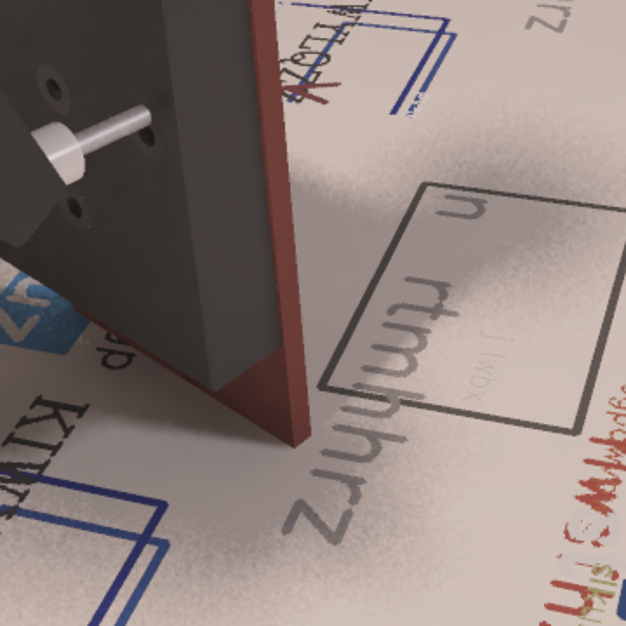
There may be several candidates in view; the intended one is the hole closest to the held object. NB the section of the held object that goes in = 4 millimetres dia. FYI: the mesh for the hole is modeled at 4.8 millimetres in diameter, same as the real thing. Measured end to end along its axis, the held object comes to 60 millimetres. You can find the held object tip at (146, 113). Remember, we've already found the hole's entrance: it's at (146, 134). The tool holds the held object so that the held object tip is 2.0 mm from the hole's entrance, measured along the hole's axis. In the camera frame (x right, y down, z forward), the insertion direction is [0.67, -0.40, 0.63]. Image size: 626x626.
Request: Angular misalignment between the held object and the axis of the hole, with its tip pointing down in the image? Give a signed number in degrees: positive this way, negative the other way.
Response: 2.6

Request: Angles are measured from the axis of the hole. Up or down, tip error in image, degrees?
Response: Down 2.6°

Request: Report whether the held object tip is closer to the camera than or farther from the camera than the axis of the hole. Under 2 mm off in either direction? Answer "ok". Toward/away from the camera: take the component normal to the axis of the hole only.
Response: closer

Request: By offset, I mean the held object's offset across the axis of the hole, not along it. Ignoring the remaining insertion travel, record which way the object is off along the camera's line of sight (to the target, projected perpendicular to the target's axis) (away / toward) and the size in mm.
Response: Toward, 6.8 mm

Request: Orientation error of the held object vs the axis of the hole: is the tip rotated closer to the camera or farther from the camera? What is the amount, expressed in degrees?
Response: farther, 1.9°

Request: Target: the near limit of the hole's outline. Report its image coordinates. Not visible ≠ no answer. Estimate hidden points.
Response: (152, 131)

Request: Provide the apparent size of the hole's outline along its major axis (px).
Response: 26 px

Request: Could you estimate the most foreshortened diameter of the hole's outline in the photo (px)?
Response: 13 px

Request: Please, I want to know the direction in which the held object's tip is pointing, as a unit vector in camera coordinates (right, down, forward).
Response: [0.67, -0.35, 0.65]

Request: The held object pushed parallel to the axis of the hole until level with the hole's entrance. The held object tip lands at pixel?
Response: (155, 109)

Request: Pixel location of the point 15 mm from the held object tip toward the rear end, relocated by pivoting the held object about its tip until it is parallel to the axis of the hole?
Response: (79, 148)
